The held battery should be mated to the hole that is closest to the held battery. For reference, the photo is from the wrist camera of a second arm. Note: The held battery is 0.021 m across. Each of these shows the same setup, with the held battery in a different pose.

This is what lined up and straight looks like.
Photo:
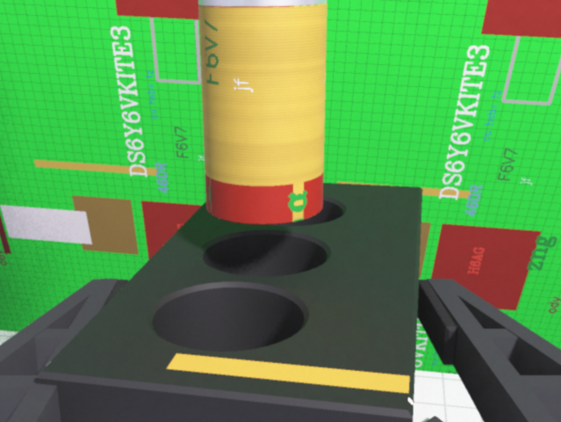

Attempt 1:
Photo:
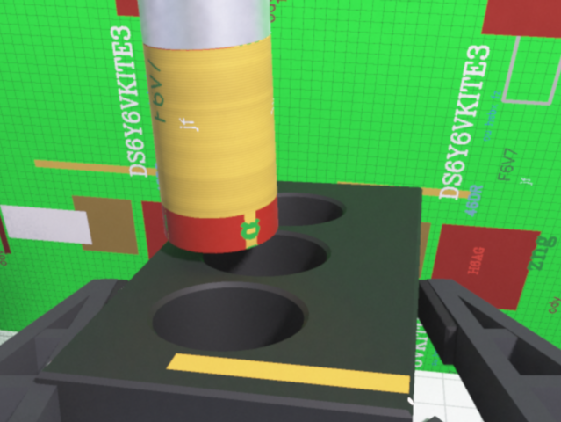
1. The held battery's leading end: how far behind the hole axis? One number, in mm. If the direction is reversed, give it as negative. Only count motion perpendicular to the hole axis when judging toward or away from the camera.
2

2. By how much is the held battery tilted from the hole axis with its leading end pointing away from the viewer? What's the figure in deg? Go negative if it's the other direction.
5.8
